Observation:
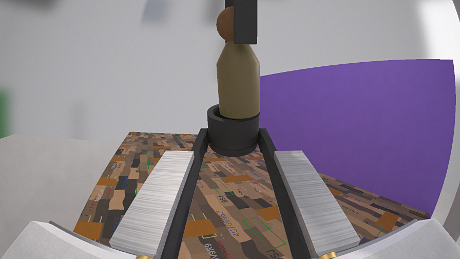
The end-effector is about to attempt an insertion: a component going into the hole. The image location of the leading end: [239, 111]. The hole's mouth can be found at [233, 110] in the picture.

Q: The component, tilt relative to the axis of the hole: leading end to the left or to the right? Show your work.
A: Leading end at [239, 111]
30 mm back along its center line: [238, 65]
If it were straight, that would be at [240, 65]
The difference has a component of 2.3 px to the left
At about 1.67 px/mm, that's 2.3 / 1.67 = 1.4 mm
Its rear end leans asin(1.4 / 30) = 3° that way, so its leading end points to the right
=> Right
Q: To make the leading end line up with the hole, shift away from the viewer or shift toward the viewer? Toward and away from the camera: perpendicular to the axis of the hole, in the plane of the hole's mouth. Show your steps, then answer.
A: Leading end at [239, 111], hole at [233, 110]
Gap along the axis ≈ 0.9 mm
Pushed straight in, it lands at [239, 112]
Its miss has a component of 1.9 px toward the viewer
Scale that way ≈ 0.57 px/mm
Offset = 1.9 / 0.57 = 3.3 mm
=> Away
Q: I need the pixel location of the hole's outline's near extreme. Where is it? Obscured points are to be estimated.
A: [233, 119]
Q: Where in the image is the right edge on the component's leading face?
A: [258, 111]
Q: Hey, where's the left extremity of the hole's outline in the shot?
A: [212, 110]
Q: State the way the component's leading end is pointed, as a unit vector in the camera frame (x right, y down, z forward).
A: [0.05, 0.91, 0.42]
